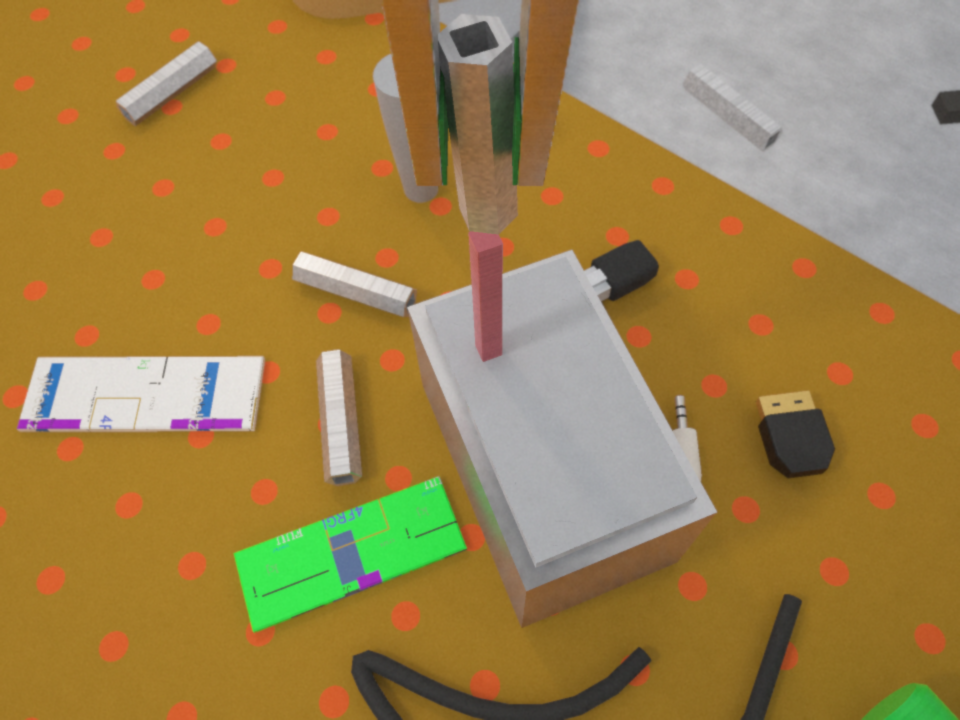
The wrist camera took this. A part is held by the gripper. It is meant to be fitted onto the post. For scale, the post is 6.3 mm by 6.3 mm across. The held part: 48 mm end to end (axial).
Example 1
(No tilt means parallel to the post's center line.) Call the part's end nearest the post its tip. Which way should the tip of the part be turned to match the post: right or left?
Left
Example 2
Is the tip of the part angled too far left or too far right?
Too far right
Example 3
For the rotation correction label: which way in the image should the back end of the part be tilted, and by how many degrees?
Right, 2°
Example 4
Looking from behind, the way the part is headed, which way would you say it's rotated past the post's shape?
Clockwise.
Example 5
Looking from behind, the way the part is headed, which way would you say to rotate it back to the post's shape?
Counterclockwise.
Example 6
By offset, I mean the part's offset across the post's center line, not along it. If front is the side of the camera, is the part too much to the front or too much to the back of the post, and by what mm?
Too much to the front, 1.8 mm.
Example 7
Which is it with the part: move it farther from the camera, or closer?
Move it farther from the camera, 1.8 mm.
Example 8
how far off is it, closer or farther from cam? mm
closer, 1.8 mm
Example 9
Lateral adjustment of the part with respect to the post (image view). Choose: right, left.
Left
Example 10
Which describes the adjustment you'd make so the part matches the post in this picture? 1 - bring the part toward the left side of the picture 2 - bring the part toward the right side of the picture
1
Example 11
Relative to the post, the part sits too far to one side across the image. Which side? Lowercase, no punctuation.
right
